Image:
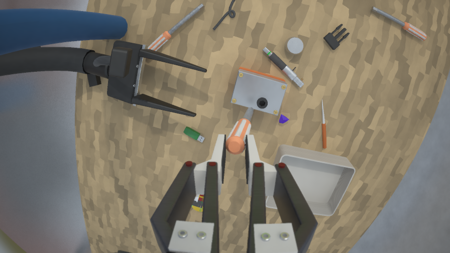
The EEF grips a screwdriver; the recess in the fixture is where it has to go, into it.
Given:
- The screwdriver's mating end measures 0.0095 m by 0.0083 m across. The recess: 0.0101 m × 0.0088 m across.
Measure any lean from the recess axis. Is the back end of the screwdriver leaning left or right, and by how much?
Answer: Left, 5°

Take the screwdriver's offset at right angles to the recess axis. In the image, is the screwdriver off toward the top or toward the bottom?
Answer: Bottom

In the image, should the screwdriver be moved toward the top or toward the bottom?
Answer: Top

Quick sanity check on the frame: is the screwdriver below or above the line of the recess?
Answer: Below

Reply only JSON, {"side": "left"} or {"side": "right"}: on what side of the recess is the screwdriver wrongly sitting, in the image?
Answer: {"side": "left"}

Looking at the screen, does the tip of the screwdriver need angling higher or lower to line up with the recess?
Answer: Higher
